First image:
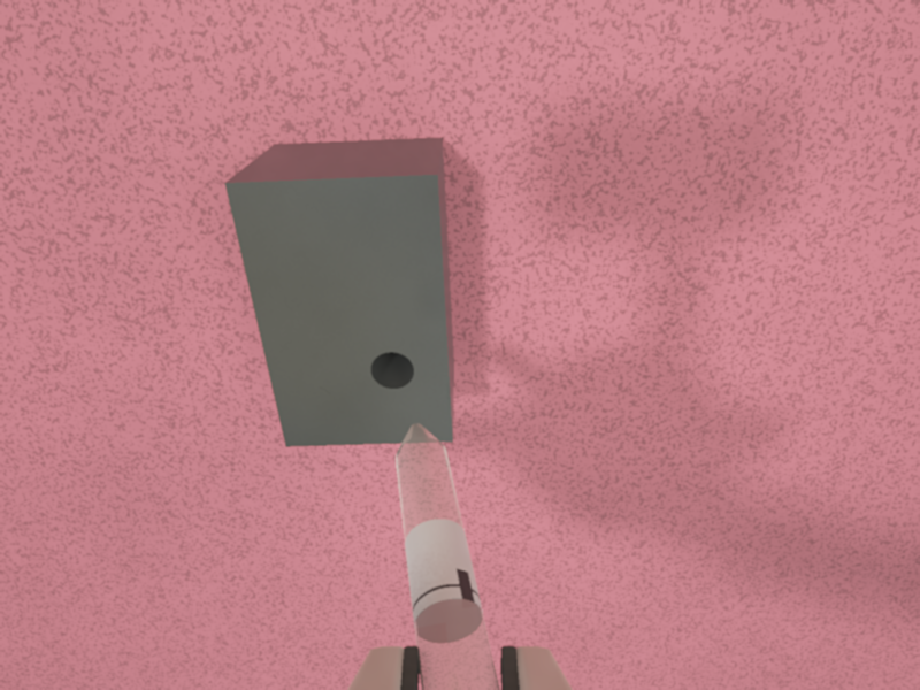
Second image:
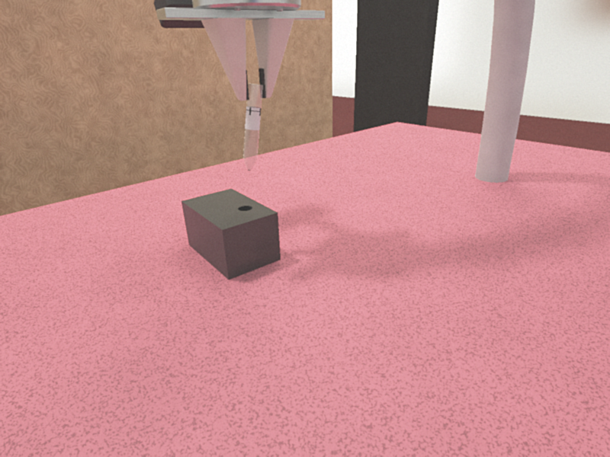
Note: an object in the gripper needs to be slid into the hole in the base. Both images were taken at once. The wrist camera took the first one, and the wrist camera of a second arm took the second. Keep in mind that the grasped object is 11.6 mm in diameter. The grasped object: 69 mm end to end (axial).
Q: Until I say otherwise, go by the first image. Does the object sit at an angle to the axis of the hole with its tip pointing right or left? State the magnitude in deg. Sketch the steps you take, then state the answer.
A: Tip at (416, 428)
50 mm back along its center line: (447, 611)
If it were straight, that would be at (398, 610)
The difference has a component of 49.2 px right
At about 5.88 px/mm, that's 49.2 / 5.88 = 8.4 mm
Its tail end leans asin(8.4 / 50) = 10° that way, so its tip points left
=> 10° left
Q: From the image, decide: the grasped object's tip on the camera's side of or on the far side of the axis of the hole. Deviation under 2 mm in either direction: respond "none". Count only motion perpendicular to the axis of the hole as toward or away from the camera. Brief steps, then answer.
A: The first image: tip at (416, 428), hole at (392, 370)
The second image: tip at (249, 170), hole at (245, 208)
Let g be the gap along the axis, d the offset away from the first image's camera, and s the offset to the right in the first image
s ≈ 8.3 mm
In the first image it looks 12.6 mm out along the axis: 0.54 g + 0.84 d - 0.04 s = 12.6
In the second image it looks 31.9 mm out along the axis: 0.93 g - 0.36 d + 0.1 s = 31.9
Solving: g = 31.5 mm, d = -4.9 mm
=> Camera's side
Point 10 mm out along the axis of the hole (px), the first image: (388, 390)
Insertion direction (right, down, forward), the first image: [0.00, -0.50, 0.87]
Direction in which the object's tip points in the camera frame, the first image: [-0.17, -0.51, 0.85]
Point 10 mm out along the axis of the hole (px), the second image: (244, 197)
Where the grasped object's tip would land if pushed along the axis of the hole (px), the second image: (252, 204)
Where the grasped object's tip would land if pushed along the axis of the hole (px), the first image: (423, 360)
